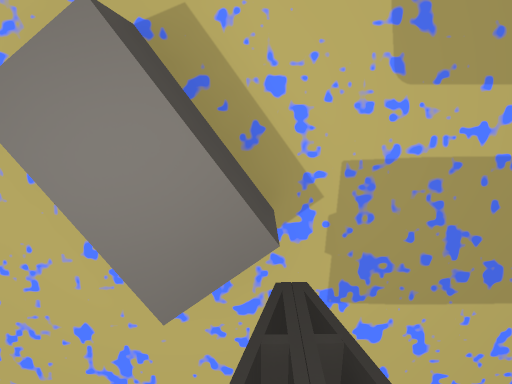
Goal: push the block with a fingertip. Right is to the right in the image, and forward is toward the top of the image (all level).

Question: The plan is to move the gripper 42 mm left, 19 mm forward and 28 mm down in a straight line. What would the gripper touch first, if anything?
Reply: The block
